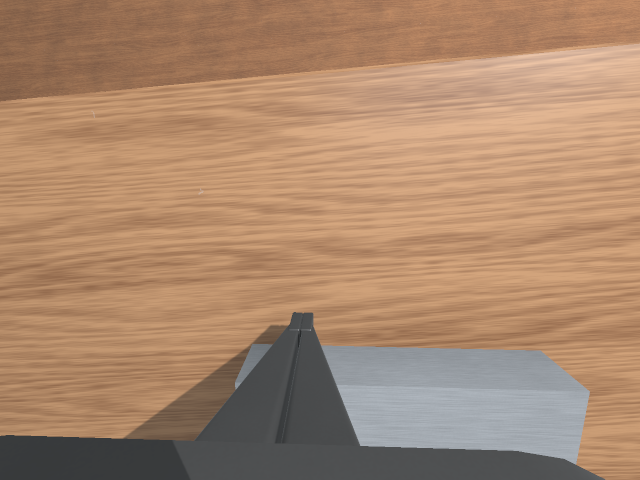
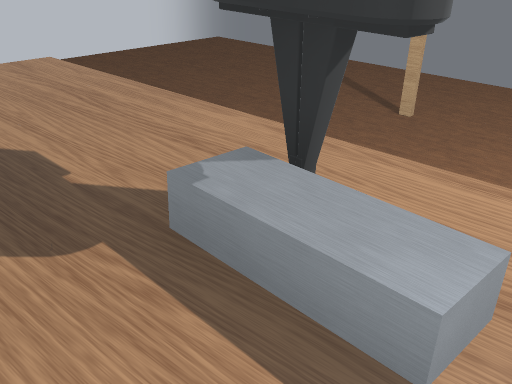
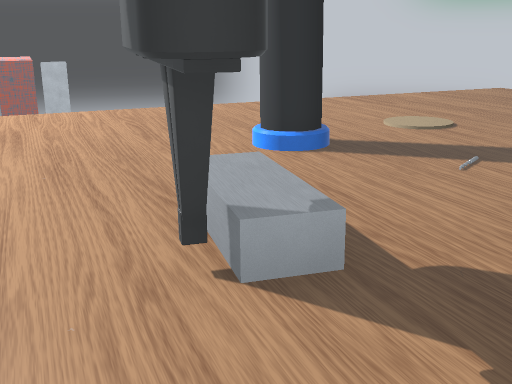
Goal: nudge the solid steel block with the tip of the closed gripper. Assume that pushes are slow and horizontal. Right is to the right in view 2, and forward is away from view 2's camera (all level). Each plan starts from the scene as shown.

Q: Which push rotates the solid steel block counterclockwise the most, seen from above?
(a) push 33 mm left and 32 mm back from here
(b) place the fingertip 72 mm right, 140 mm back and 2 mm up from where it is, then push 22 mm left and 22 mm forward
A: (a)

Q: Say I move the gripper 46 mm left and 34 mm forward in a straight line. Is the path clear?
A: Yes

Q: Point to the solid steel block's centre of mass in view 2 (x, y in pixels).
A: [313, 238]

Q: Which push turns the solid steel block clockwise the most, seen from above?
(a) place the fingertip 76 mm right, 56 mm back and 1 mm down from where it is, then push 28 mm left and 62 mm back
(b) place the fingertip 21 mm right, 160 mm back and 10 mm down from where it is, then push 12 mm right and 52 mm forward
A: (a)

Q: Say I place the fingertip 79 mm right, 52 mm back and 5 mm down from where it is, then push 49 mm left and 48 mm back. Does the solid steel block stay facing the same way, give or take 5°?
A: No.

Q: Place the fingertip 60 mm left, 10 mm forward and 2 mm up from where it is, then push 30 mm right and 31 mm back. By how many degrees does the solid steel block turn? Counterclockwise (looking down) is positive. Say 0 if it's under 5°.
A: 0

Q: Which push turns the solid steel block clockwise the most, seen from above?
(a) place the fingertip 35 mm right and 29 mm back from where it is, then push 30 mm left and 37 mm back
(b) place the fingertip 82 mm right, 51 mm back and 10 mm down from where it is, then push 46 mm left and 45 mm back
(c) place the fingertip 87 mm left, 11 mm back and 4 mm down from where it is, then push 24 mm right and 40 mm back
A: (b)

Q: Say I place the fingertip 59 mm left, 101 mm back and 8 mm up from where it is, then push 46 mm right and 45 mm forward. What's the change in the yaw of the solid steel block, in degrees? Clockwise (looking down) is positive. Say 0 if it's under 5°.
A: 20

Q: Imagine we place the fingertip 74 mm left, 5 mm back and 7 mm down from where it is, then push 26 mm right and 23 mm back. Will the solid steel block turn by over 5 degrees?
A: No.

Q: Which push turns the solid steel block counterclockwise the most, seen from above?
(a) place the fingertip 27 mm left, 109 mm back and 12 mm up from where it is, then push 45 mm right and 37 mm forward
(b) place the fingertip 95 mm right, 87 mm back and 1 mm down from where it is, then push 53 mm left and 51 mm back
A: (a)

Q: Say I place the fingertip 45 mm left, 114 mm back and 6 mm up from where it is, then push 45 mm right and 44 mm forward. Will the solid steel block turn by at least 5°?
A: No

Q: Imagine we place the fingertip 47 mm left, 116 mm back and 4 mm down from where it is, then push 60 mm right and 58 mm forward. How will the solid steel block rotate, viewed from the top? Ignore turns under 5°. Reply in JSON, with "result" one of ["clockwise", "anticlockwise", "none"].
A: {"result": "none"}

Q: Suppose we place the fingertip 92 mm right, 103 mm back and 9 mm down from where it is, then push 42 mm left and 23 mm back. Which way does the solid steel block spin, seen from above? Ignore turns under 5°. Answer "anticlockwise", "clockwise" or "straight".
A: clockwise

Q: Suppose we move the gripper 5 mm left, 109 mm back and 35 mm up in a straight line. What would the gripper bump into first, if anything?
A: The solid steel block
